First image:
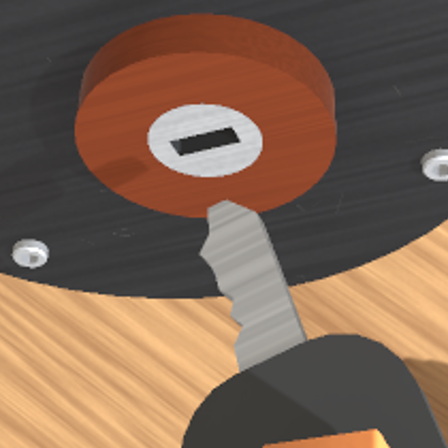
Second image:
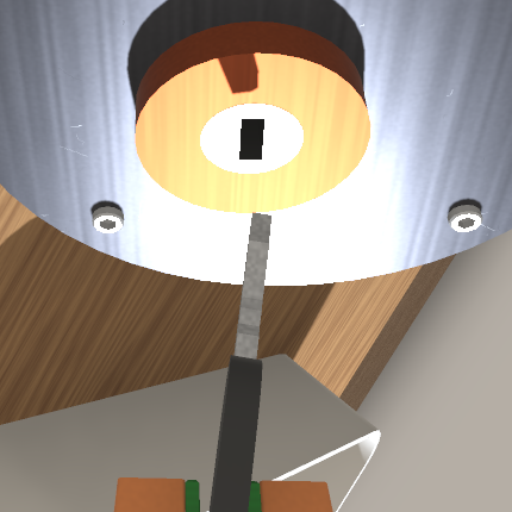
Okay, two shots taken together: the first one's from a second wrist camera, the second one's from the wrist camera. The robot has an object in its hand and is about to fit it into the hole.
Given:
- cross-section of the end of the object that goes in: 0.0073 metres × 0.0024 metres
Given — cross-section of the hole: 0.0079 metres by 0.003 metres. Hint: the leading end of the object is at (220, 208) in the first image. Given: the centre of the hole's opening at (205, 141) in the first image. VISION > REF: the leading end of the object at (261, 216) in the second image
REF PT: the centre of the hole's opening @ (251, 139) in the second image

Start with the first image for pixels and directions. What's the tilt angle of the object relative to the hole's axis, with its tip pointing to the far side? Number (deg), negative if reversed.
-2
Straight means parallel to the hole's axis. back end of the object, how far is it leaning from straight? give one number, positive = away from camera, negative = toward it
+2°
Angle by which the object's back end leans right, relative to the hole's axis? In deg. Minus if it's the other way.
19
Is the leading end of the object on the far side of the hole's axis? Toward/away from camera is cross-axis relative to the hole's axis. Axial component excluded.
no
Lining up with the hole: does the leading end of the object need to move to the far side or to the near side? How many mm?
far side, 1.7 mm
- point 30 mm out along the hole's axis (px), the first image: (190, 382)
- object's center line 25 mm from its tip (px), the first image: (297, 423)
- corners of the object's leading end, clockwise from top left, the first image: (207, 208), (226, 199), (233, 209), (215, 218)
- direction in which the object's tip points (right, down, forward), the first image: [-0.30, -0.68, 0.67]
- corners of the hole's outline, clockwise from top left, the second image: (241, 118), (264, 118), (261, 159), (239, 160)
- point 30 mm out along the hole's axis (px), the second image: (269, 344)
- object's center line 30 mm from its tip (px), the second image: (231, 472)
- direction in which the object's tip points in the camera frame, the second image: [0.18, -0.85, 0.49]
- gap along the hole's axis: 10.5 mm
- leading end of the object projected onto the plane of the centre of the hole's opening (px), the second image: (255, 153)
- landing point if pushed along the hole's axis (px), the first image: (224, 133)
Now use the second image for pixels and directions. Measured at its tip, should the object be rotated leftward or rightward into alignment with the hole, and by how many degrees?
Leftward, 11°
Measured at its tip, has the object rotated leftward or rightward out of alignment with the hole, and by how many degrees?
Rightward, 11°
